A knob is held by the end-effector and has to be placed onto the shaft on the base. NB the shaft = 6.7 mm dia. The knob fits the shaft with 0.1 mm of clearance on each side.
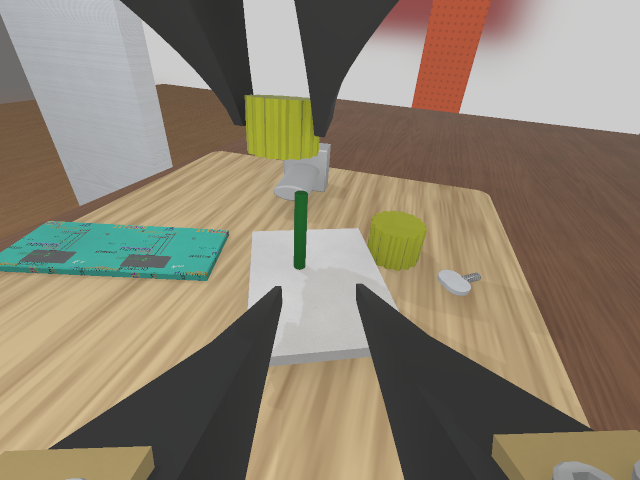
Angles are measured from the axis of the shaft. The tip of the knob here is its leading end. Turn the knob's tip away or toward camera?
away
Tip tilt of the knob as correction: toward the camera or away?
As correction, the tip should be tilted 6.0° away from the camera.
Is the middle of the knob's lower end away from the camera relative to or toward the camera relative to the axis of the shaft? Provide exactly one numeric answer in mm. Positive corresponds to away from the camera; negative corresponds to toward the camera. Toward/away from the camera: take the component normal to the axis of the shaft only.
9
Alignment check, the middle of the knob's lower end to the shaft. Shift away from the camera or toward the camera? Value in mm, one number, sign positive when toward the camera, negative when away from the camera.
9
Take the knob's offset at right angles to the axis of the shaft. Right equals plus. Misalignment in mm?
-9 mm
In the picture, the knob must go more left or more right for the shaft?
More right
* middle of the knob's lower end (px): (283, 151)
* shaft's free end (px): (301, 192)
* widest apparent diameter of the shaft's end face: 12 px
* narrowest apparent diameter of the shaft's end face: 5 px
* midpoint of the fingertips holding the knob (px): (283, 123)
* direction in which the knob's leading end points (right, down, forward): [-0.06, 0.89, 0.45]
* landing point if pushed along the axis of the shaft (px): (283, 185)
